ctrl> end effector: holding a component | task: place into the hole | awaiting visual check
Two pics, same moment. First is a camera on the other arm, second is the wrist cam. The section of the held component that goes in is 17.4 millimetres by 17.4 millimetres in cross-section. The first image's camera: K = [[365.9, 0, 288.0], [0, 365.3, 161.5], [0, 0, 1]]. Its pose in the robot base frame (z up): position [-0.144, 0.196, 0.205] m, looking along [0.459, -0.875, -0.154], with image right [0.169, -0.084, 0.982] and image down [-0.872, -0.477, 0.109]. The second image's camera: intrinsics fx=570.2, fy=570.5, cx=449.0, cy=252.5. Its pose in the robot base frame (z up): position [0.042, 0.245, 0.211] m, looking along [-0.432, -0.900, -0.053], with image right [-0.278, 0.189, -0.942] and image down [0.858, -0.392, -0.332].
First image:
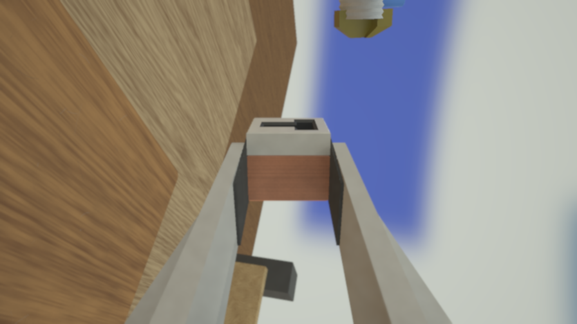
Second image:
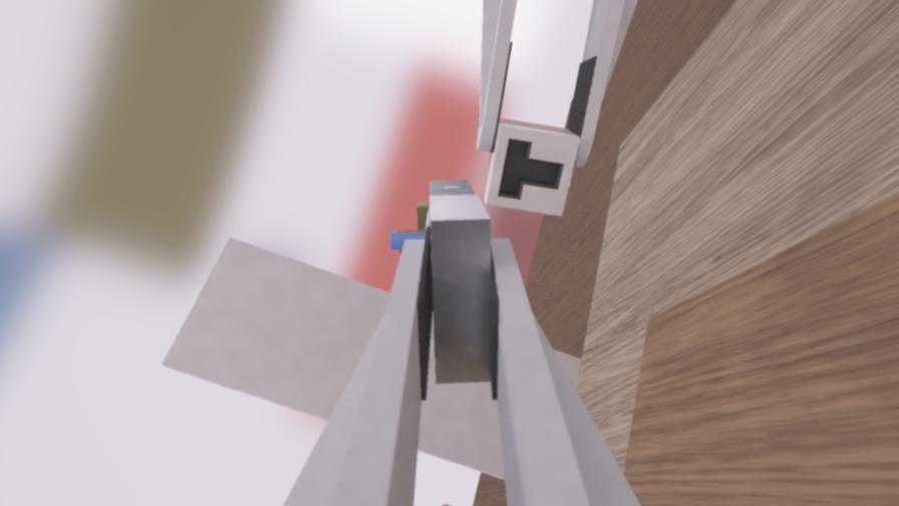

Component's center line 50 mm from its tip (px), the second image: [457, 281]
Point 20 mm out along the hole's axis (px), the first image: [288, 66]
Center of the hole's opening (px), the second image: [532, 172]
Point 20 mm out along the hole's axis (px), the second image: [540, 186]
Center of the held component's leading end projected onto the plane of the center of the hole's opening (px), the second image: [448, 202]
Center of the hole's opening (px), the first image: [288, 124]
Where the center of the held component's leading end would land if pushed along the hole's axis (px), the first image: [354, 117]
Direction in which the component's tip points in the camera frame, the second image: [-0.04, -0.26, 0.96]
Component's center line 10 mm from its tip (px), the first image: [360, 8]

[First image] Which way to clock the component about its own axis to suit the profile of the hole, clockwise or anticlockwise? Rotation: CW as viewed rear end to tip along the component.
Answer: Clockwise
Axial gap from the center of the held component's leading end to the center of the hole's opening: 29.8 mm

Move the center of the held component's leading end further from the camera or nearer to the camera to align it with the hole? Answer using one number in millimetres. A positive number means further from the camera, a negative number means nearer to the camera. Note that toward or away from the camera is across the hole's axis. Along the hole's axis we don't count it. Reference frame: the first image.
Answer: -17.2

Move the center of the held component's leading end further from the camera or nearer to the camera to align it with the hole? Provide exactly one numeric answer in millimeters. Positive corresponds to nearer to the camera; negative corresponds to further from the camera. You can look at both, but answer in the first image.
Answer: 17.2

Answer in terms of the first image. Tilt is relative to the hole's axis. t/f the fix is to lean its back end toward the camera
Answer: false

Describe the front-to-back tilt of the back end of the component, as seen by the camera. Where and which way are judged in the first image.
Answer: Leaning toward the camera
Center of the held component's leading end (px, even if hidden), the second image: [447, 228]
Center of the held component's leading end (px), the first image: [358, 37]

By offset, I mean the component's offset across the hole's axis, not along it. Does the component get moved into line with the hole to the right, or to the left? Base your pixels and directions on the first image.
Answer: left

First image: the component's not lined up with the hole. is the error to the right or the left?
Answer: to the right

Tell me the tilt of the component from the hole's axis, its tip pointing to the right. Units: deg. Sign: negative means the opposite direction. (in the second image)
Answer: -3

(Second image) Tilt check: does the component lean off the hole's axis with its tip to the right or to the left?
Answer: Left
